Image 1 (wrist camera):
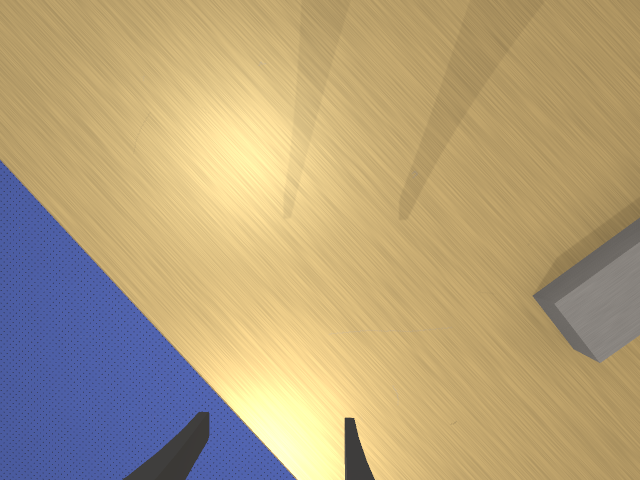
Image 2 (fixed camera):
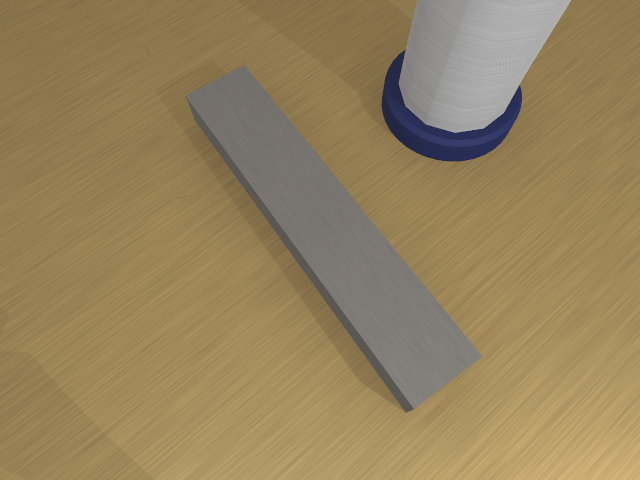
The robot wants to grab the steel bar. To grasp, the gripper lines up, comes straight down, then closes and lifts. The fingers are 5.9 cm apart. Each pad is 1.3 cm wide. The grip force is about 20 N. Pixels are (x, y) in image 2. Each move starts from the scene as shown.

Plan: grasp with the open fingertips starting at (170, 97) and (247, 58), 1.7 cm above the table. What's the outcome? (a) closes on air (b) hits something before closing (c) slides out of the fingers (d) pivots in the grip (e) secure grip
a

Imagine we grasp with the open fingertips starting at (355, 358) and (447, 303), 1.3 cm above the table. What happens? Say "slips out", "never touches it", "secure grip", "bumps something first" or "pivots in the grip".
pivots in the grip
